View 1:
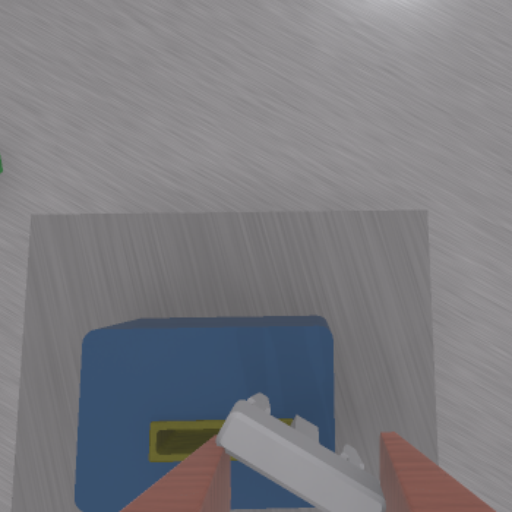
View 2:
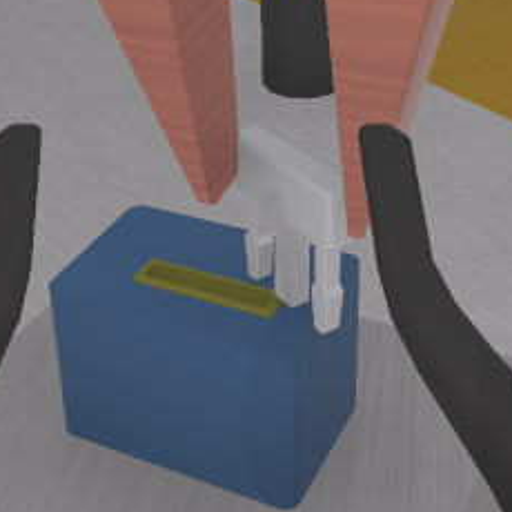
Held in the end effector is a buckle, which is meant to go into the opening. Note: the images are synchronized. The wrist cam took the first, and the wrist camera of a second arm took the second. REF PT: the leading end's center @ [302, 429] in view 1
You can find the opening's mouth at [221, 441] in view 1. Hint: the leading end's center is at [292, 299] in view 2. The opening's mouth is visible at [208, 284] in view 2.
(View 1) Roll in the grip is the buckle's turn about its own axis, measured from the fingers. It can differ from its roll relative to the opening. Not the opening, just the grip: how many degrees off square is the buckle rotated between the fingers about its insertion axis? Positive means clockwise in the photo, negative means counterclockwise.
30°
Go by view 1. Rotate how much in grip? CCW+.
+30°
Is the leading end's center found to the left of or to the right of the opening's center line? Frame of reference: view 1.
Right
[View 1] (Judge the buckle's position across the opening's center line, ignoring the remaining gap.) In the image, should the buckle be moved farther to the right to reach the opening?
No
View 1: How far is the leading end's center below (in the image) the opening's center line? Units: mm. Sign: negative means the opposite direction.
-2.7
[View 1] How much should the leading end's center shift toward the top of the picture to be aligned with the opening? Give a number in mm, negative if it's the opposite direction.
-2.7
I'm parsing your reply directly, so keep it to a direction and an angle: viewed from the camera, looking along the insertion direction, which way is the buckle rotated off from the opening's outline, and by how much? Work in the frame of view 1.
clockwise 30°
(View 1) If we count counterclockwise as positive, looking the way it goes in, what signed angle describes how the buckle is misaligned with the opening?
-30°
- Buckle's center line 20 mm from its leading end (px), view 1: [301, 451]
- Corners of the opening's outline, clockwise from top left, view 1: [156, 429], [286, 427], [287, 452], [155, 454]
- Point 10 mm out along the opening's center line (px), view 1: [215, 451]
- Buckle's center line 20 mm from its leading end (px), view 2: [291, 224]
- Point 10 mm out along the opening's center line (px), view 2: [206, 248]
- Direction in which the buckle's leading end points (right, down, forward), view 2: [0.06, 0.89, 0.45]
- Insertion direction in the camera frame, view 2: [0.06, 0.89, 0.45]
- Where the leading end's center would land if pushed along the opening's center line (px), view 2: [292, 300]
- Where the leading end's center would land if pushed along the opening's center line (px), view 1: [302, 429]
